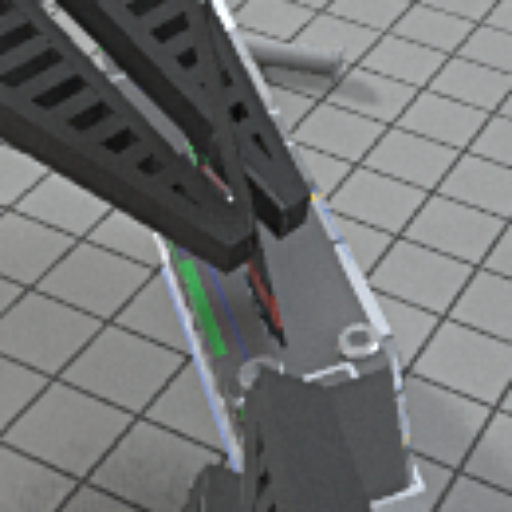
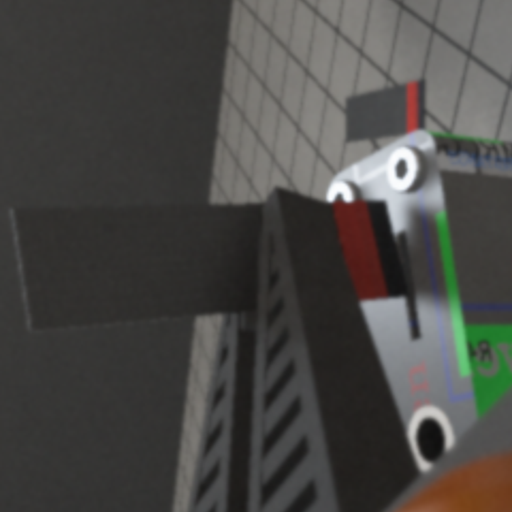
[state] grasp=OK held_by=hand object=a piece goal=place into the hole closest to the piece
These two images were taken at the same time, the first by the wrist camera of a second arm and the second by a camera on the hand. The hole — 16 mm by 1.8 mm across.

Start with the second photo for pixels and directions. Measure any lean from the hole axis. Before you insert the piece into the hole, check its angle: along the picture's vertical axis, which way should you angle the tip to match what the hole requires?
Down

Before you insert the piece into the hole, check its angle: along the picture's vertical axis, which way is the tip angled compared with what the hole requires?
Up

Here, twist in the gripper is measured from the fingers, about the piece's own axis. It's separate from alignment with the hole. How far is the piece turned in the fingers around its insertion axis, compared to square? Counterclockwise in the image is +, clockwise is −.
-22°

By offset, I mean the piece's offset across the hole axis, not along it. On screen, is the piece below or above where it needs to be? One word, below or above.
above

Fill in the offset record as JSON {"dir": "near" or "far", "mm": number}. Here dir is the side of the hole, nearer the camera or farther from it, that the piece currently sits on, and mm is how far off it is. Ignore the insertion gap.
{"dir": "far", "mm": 1.5}

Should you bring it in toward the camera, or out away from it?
In toward the camera

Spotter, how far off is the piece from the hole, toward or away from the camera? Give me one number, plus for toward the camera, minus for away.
-1.5 mm
